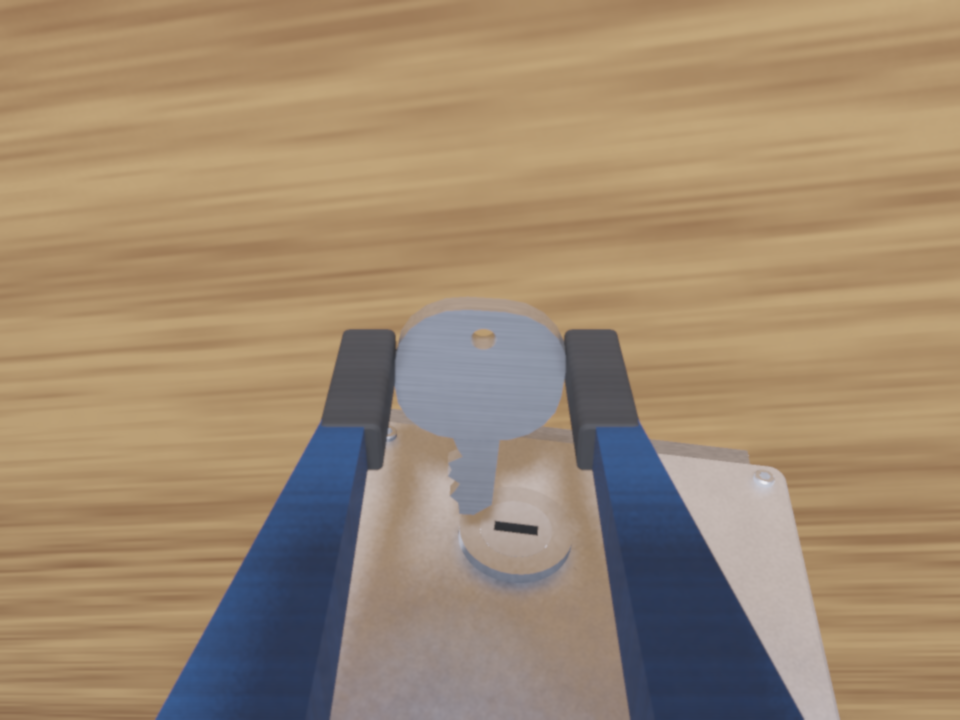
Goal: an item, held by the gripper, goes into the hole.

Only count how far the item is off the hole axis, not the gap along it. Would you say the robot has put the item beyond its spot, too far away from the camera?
No
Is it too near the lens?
Yes
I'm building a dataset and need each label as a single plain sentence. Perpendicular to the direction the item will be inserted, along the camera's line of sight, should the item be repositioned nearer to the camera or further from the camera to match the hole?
It should be repositioned further from the camera.
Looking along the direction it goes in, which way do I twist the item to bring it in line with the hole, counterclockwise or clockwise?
Twist it 6° clockwise.
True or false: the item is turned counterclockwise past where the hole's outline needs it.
True
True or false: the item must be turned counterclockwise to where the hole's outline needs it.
False
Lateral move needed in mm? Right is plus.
9.9 mm
